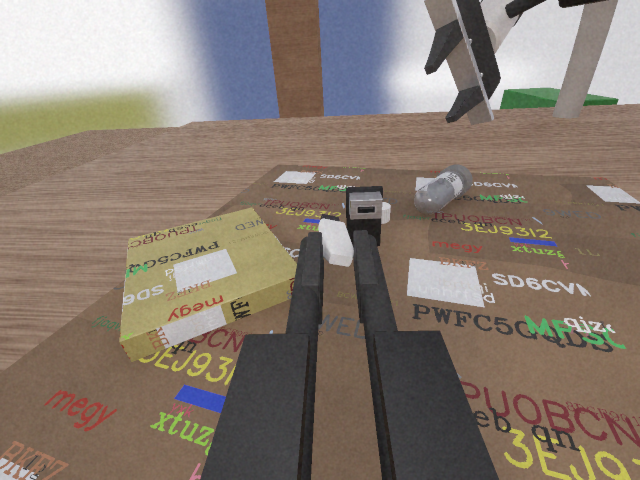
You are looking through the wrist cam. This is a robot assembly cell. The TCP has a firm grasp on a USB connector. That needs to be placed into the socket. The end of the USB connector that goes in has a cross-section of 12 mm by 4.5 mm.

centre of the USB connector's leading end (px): x=329, y=217
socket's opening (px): x=366, y=209
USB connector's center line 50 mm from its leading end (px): x=340, y=257
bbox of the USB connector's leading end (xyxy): [320, 213, 338, 222]
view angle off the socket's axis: 27°
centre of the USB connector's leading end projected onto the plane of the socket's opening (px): x=329, y=211
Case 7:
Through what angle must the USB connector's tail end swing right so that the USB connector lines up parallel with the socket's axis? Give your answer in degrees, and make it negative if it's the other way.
-7
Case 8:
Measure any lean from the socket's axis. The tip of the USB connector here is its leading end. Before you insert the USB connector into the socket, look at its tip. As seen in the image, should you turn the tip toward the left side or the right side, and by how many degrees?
The right side, 7 degrees
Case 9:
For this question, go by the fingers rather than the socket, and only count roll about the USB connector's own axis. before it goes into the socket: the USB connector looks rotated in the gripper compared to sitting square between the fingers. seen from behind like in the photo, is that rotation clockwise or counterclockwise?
clockwise
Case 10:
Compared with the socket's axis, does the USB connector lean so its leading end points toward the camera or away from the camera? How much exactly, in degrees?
away, 1°
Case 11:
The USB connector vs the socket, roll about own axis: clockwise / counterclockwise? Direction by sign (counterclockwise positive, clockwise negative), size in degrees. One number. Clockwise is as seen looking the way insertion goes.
-18
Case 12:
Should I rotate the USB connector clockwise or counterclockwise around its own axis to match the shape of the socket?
counterclockwise
